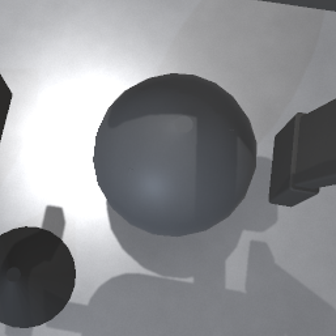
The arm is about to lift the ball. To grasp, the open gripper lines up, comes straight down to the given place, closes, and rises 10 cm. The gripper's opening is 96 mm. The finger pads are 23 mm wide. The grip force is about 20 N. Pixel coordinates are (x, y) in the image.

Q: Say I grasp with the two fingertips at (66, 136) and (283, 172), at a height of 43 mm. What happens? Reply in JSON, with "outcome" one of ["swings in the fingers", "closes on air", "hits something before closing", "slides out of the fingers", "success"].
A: {"outcome": "success"}
